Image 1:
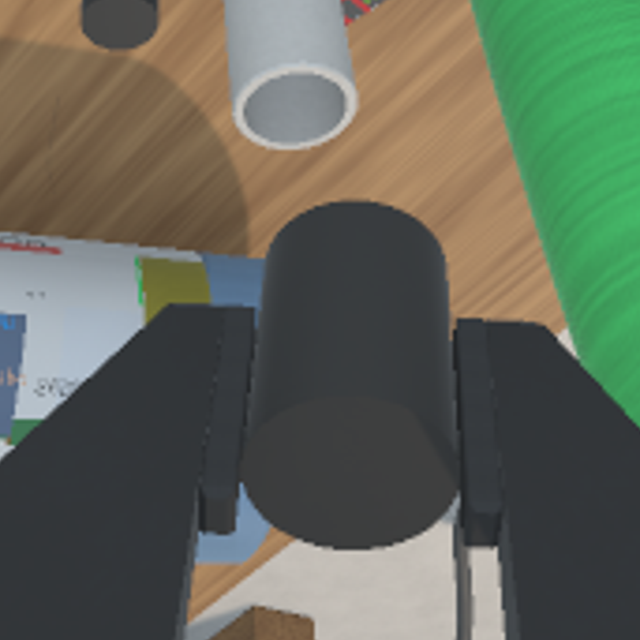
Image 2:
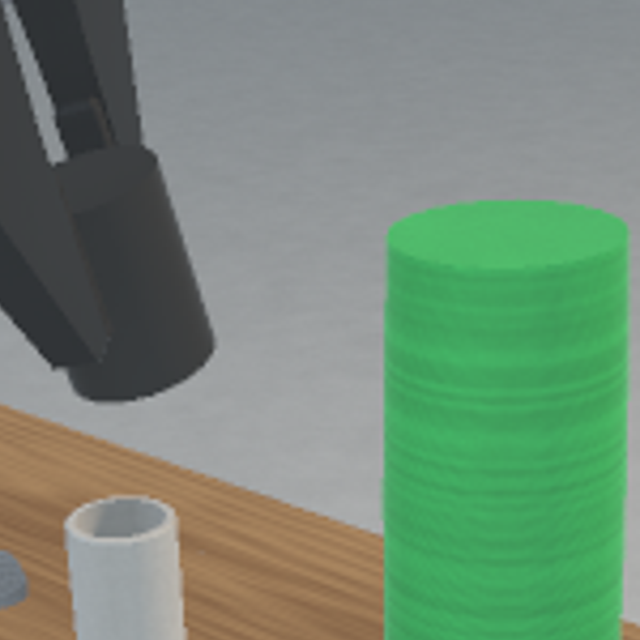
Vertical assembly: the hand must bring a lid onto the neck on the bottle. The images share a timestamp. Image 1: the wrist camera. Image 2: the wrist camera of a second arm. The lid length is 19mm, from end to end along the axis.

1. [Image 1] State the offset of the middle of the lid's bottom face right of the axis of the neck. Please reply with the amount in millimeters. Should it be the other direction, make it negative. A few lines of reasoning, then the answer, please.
Leading end at [355, 269], neck at [295, 109]
Gap along the axis ≈ 14.7 mm
Pushed straight on, it lands at [333, 128]
Its miss has a component of 35.4 px right
Scale that way ≈ 11.43 px/mm
Offset = 35.4 / 11.43 = 3.1 mm
So: 3.1

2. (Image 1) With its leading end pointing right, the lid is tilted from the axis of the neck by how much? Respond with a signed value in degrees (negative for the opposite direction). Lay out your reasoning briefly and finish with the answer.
Leading end at [355, 269]
10 mm back along its center line: [353, 368]
If it were straight, that would be at [373, 385]
The difference has a component of 17.8 px left
At about 13.68 px/mm, that's 17.8 / 13.68 = 1.3 mm
Its back end leans asin(1.3 / 10) = 7° that way, so its leading end points right
So: 7

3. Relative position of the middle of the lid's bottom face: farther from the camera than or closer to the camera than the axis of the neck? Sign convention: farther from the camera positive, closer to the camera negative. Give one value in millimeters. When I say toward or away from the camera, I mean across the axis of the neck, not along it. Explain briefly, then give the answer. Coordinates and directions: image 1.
Image 1: leading end at [355, 269], neck at [295, 109]
Image 2: leading end at [143, 364], neck at [120, 518]
Let g be the gap along the axis, d the offset away from image 1's camera, and s the offset to the right in image 1
s ≈ 3.1 mm
In image 1 it looks 13.1 mm out along the axis: 0.75 g + 0.67 d - 0.01 s = 13.1
In image 2 it looks 3.6 mm across the axis (right is positive): 0.99 d + 0.13 s = 3.6
Solving: g = 14.6 mm, d = 3.2 mm
So: 3.2

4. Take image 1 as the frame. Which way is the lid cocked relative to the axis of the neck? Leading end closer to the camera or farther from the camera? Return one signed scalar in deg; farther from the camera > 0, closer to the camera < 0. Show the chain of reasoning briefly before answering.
If it were straight, the lid would be seen about 55° from end-on
It's seen about 43° from end-on
Its back end leans 55 - 43 = 12° closer to the camera, so its leading end points farther from the camera
So: 12
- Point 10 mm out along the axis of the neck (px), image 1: [307, 202]
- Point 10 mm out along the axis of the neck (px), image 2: [111, 423]
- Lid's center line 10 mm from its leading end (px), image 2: [111, 272]
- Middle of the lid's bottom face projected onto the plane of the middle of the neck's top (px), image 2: [155, 504]

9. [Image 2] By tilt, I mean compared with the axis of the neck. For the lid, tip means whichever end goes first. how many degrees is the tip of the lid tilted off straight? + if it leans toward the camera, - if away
-6°

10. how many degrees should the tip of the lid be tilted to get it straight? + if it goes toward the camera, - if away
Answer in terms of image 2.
+6°

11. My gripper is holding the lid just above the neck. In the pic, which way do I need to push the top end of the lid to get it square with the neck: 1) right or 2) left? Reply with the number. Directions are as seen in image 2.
1
